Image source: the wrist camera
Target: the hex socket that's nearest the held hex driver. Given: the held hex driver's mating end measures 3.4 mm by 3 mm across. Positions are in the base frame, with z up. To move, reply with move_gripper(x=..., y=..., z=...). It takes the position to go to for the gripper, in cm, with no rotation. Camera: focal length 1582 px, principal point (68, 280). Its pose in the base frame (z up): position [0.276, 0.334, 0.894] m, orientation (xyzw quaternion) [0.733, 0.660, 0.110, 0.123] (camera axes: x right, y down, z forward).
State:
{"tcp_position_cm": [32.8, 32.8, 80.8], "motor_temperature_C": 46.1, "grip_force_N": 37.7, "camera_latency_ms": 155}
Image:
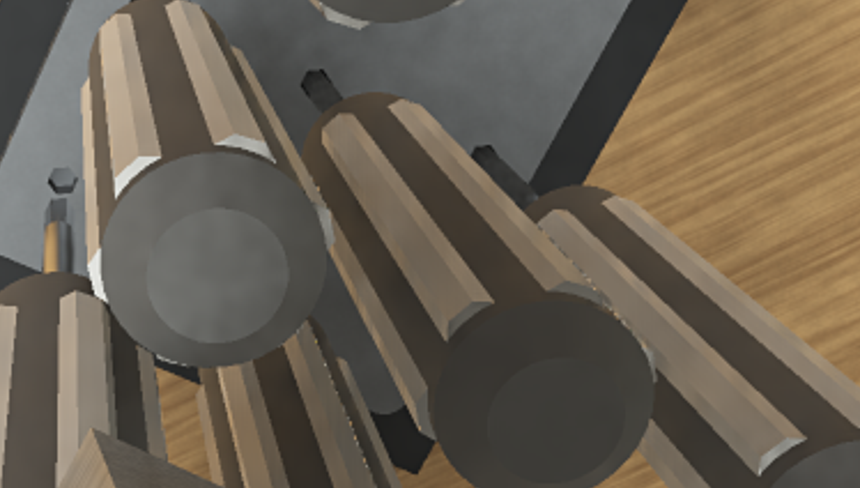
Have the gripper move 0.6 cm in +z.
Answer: move_gripper(x=32.8, y=32.8, z=81.4)
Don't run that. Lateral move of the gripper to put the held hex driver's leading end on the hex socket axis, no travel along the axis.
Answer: move_gripper(x=33.4, y=32.8, z=80.8)
